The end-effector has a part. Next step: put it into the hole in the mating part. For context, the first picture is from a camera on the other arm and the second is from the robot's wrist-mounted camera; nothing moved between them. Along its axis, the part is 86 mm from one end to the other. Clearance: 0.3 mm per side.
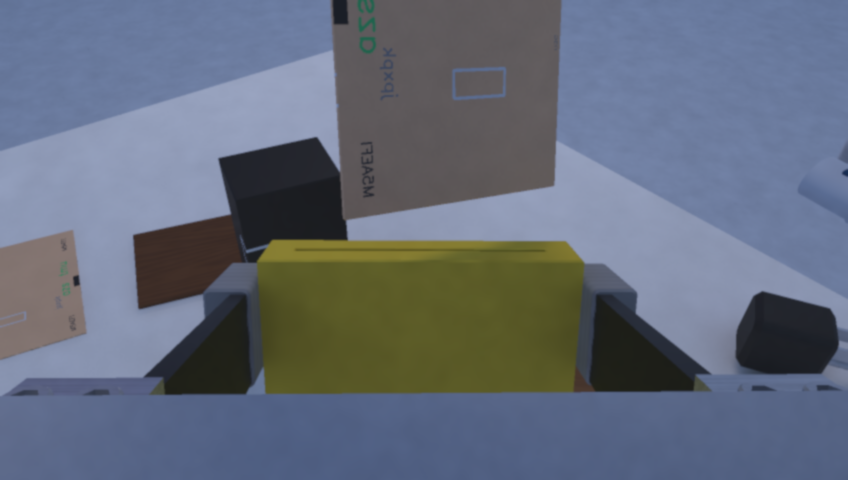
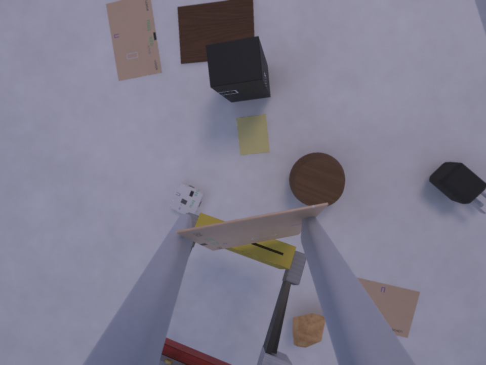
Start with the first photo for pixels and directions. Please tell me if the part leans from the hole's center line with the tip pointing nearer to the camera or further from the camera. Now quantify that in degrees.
0.0°

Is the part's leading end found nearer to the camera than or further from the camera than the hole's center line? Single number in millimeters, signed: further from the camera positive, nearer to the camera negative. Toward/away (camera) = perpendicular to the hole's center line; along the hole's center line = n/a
0.8

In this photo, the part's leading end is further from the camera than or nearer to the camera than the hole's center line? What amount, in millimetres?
0.8 mm further

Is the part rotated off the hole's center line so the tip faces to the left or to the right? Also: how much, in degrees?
1.9° right

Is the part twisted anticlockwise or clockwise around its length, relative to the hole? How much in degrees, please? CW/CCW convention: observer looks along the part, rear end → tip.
29.8° anticlockwise

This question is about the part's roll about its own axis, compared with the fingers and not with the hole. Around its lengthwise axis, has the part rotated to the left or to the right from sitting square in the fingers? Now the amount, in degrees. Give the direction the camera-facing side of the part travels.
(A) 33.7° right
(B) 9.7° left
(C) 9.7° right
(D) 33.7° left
C

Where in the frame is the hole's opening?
[421, 249]

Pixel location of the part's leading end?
[459, 201]

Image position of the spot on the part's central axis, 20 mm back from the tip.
[458, 106]

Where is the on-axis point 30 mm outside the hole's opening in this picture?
[423, 110]

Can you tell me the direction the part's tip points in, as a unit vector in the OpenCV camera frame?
[0.02, 0.96, 0.28]

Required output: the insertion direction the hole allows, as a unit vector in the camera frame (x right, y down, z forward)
[-0.01, 0.96, 0.28]

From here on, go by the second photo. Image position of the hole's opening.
[243, 239]

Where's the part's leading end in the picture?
[255, 242]

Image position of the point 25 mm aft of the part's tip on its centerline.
[254, 237]

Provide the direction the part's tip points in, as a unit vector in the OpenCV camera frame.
[0.05, 0.29, 0.96]

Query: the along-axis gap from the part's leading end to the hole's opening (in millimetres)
10.8

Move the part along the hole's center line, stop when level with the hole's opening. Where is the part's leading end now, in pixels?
[255, 243]

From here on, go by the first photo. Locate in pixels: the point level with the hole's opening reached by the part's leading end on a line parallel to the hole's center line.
[457, 249]
